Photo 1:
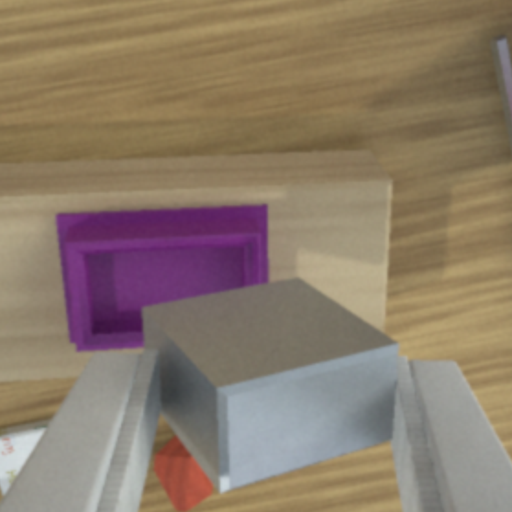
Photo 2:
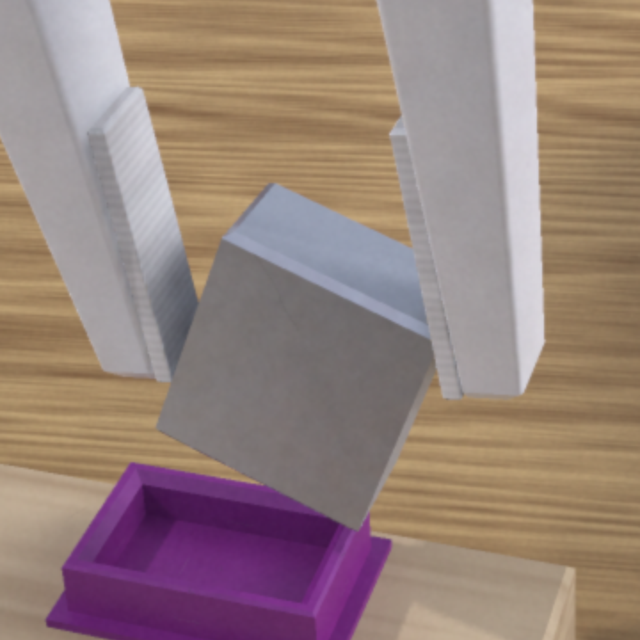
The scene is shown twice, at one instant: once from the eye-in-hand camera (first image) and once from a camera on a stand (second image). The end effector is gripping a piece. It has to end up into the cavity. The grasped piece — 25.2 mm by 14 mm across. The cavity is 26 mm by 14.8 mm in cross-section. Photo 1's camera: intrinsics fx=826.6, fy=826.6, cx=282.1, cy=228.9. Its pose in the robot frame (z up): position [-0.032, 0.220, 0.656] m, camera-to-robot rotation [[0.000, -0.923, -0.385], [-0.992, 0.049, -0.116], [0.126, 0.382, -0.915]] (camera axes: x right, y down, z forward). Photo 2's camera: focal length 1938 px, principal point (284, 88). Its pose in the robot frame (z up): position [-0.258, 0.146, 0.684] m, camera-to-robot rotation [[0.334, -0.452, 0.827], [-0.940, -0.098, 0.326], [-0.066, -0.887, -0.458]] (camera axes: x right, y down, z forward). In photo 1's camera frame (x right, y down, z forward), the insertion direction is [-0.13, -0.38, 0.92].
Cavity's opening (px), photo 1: (167, 294)
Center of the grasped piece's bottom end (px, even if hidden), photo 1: (222, 332)
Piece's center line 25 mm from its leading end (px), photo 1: (302, 406)
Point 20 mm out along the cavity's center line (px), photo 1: (166, 357)
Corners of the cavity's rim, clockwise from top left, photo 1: (82, 257), (244, 249), (246, 328), (90, 338)
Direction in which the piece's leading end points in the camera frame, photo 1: [-0.46, -0.27, 0.85]
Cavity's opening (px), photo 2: (217, 532)
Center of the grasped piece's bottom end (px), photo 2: (275, 451)
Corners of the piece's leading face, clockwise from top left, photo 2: (204, 378), (384, 468), (350, 529), (163, 433)
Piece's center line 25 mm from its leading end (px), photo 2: (343, 279)
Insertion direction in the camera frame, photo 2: [0.07, 0.89, 0.46]
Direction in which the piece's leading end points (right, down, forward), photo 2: [-0.29, 0.83, 0.48]
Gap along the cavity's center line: 13.7 mm
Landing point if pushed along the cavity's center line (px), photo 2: (283, 545)
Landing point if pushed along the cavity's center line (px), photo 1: (217, 291)

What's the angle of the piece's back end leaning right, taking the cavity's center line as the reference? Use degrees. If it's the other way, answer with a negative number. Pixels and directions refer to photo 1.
+20

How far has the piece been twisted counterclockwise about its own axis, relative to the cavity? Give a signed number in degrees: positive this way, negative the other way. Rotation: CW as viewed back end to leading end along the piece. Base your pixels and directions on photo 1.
-1

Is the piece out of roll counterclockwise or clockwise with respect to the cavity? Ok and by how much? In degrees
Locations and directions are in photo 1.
Clockwise, 1 degree

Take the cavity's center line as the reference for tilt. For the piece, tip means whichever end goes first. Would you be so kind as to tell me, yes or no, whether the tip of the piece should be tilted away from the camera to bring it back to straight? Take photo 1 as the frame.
No

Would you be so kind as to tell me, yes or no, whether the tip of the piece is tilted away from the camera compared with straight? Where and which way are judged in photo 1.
Yes

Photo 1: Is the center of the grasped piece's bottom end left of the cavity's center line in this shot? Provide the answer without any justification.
No

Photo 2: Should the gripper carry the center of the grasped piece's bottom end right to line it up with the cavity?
No
